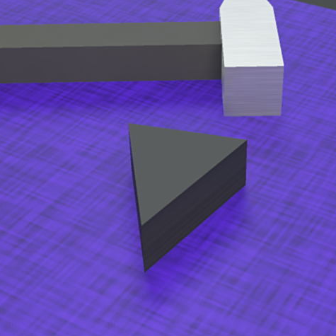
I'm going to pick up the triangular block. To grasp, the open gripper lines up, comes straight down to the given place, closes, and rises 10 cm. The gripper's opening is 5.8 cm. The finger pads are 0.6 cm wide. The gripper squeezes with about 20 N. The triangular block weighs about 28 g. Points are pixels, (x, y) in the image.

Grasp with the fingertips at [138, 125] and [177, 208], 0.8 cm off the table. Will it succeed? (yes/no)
no
